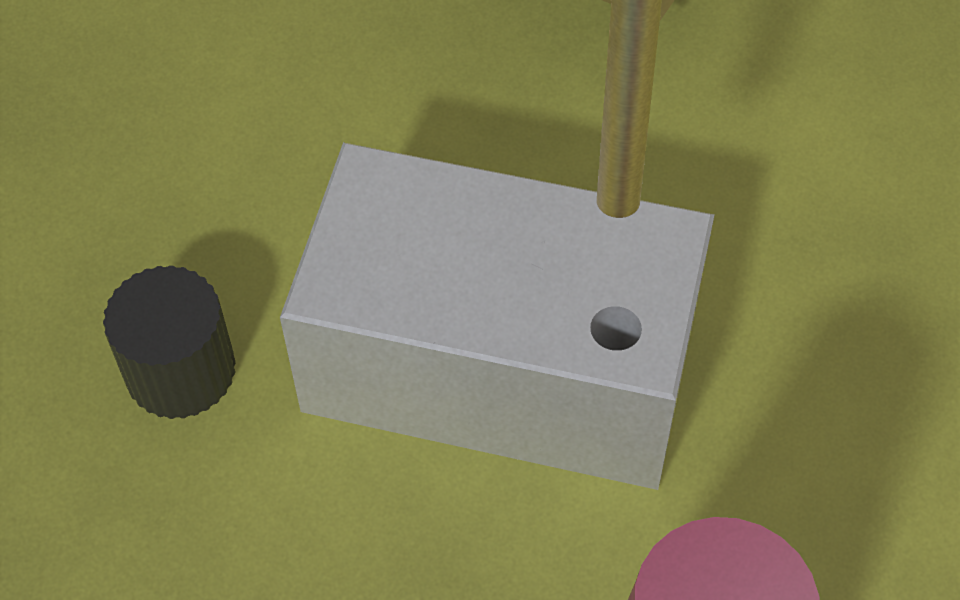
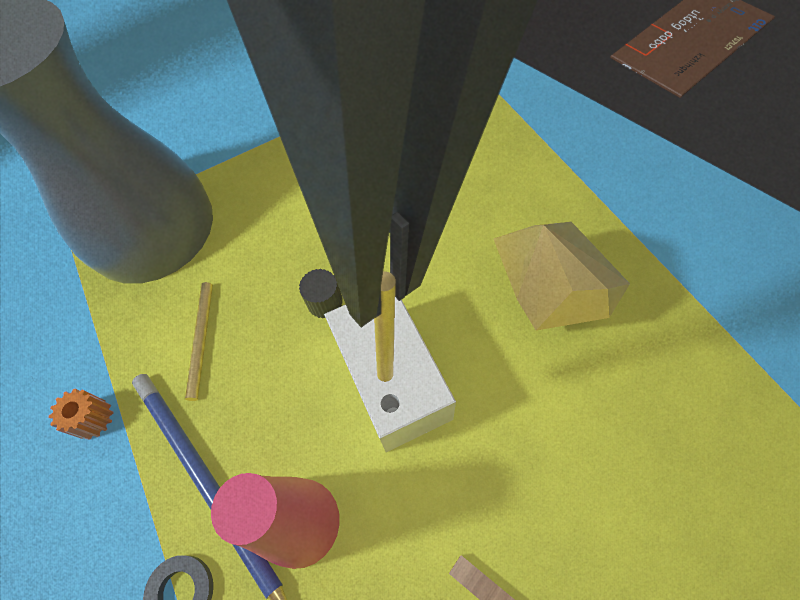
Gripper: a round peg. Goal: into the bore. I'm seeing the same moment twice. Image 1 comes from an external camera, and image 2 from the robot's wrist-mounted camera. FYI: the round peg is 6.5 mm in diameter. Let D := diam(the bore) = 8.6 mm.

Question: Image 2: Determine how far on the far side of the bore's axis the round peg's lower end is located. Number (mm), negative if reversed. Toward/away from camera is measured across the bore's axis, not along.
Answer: 2

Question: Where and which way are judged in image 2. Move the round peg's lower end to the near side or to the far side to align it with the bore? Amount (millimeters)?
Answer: near side, 2 mm

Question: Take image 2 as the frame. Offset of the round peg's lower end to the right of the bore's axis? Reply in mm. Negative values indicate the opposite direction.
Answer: 1

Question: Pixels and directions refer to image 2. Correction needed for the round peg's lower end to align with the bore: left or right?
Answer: left

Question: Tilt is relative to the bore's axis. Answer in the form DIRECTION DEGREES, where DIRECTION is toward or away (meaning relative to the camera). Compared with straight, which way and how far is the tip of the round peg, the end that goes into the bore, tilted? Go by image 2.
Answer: toward 2.2

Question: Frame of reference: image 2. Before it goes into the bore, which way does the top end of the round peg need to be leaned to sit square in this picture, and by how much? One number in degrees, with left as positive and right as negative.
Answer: 5.1°

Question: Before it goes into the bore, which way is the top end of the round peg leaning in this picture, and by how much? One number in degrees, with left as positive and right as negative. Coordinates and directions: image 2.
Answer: -5.1°
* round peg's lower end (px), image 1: (618, 201)
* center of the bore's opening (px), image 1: (616, 328)
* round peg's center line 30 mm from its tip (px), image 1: (631, 56)
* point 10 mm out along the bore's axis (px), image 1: (619, 296)
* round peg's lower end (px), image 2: (385, 374)
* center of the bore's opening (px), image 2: (390, 403)
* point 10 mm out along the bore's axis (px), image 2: (388, 397)
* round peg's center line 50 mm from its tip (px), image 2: (384, 313)
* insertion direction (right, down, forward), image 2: [0.07, 0.45, 0.89]
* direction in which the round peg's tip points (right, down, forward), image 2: [0.00, 0.50, 0.87]
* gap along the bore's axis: 34 mm
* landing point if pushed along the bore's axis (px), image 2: (391, 397)
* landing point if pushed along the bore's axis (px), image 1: (605, 317)
